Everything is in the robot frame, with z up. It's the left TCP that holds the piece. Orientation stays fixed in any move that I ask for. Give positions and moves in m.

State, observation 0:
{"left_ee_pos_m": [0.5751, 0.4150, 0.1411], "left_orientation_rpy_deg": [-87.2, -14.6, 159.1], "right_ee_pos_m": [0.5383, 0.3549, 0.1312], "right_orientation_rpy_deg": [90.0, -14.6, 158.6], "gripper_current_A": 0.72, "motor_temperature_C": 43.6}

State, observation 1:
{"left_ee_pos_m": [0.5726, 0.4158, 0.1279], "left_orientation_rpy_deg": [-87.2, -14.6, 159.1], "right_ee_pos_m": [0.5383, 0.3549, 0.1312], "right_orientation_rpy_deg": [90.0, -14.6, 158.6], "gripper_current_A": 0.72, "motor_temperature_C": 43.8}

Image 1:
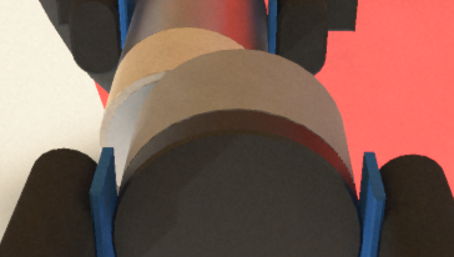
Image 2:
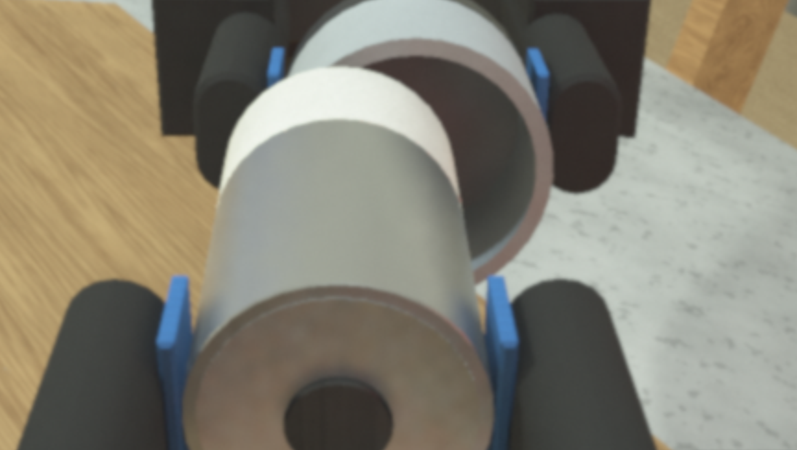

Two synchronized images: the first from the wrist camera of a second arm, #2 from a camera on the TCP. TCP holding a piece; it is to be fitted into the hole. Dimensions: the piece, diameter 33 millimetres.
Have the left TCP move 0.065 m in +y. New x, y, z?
[0.5726, 0.4808, 0.1279]
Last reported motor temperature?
43.8 C
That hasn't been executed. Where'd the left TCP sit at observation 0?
[0.5751, 0.4150, 0.1411]
